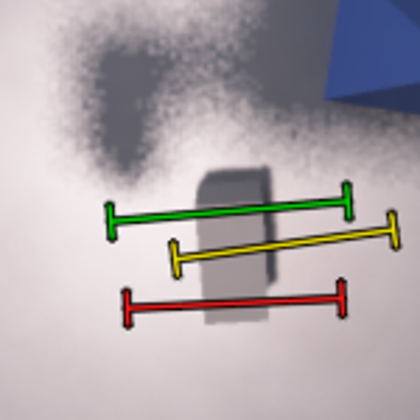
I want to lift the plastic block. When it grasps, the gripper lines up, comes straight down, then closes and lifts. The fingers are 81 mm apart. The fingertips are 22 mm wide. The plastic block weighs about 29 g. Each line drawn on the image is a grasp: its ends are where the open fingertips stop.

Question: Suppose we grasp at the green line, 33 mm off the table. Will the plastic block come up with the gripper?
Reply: No
